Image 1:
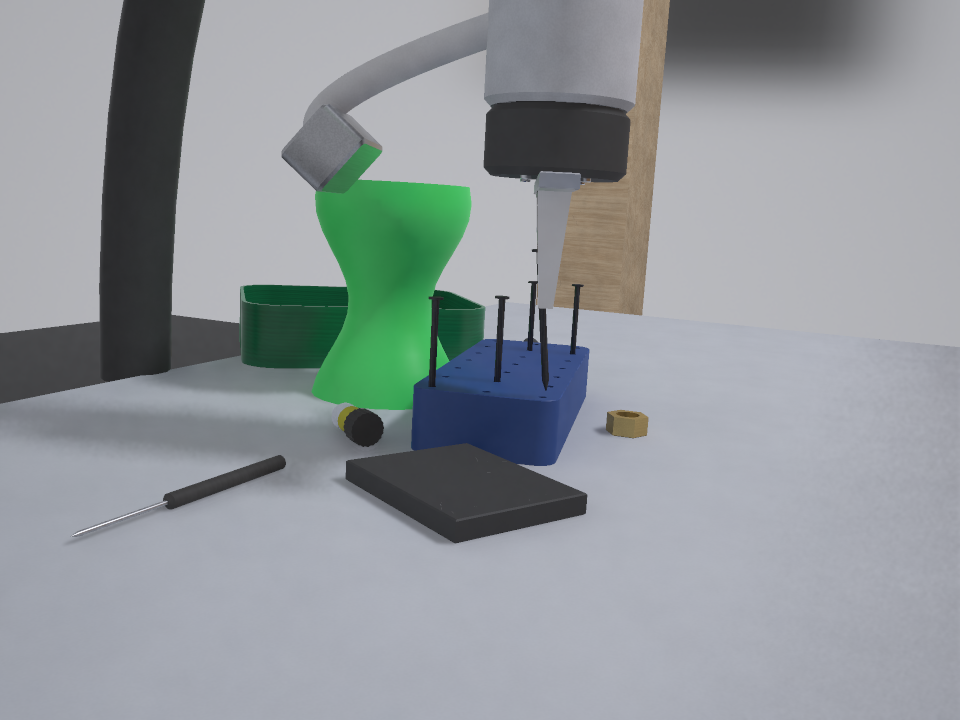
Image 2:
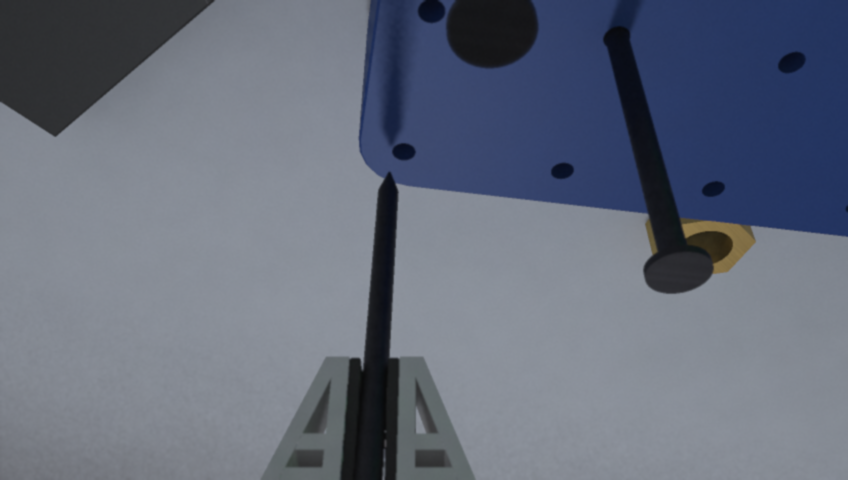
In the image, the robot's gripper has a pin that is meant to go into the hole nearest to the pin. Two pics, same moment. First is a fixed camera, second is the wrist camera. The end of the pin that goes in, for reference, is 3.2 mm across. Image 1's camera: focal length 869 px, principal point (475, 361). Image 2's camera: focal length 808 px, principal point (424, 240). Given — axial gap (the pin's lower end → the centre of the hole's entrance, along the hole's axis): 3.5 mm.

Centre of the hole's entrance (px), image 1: (542, 397)
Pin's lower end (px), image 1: (545, 390)
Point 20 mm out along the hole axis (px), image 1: (545, 354)
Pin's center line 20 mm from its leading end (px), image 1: (544, 347)
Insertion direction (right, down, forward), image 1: [-0.05, 0.98, 0.17]
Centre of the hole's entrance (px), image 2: (403, 151)
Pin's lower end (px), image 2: (389, 172)
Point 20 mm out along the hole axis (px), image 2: (401, 247)
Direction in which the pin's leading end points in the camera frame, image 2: [0.01, -0.68, 0.73]
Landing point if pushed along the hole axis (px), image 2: (390, 157)
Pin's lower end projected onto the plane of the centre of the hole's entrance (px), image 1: (545, 398)

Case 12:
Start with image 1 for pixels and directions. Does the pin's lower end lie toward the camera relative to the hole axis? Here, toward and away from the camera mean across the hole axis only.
Yes

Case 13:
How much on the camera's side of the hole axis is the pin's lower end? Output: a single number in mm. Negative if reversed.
2.2

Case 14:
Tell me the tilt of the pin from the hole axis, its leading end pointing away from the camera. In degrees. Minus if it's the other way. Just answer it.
1

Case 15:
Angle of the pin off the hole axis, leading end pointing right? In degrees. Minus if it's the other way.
6
